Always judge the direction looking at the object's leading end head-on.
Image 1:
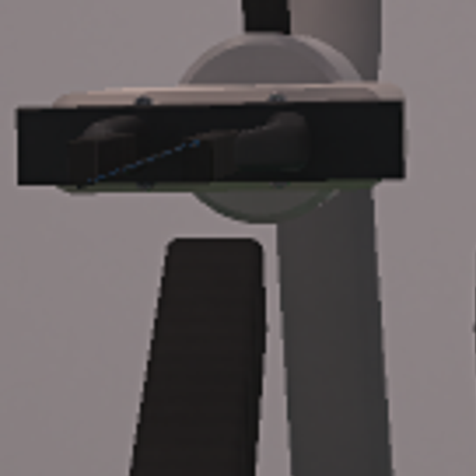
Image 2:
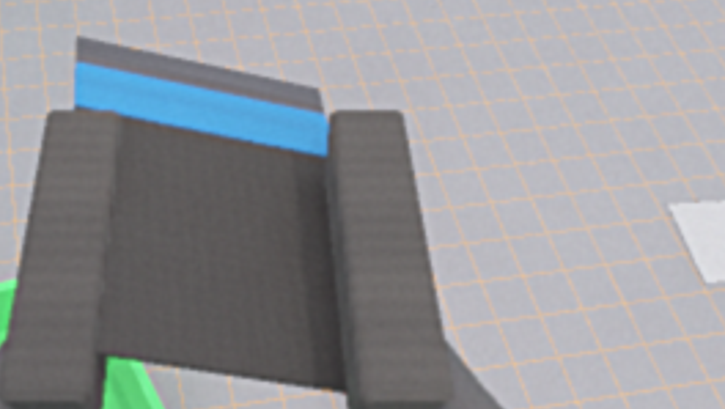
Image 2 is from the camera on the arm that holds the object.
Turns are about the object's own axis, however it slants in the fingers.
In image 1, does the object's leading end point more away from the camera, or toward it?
Toward

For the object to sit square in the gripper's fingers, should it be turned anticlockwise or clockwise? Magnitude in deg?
19° clockwise

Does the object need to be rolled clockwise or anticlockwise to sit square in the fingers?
Clockwise
